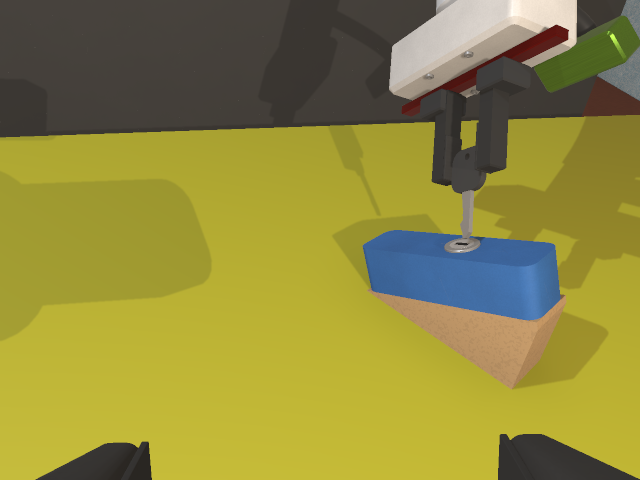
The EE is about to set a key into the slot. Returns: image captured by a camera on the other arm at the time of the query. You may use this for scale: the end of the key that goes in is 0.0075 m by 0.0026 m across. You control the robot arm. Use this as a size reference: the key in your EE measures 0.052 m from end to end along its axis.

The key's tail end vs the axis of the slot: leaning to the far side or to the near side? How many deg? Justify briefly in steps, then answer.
If it were straight, the key would be seen about 70° from end-on
It's seen about 101° from end-on
Its tail end leans 101 - 70 = 31° to the far side, so its tip points to the near side
Answer: 31° to the far side
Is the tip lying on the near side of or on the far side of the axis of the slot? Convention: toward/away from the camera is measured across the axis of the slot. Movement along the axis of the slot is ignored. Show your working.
Tip at (465, 238), slot at (461, 243)
Gap along the axis ≈ 4.0 mm
Pushed straight in, it lands at (466, 245)
Its miss has a component of 1.8 px to the near side
Scale that way ≈ 0.63 px/mm
Offset = 1.8 / 0.63 = 2.9 mm
Answer: Near side
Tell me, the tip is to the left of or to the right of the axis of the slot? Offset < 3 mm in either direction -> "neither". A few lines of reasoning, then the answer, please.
Tip at (465, 238), slot at (461, 243)
Gap along the axis ≈ 4.0 mm
Pushed straight in, it lands at (466, 245)
Its miss has a component of 4.4 px right
Scale that way ≈ 1.84 px/mm
Offset = 4.4 / 1.84 = 2.4 mm
Answer: neither
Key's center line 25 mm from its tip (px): (467, 194)
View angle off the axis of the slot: 70°
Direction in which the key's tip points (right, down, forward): [-0.09, 0.98, -0.16]
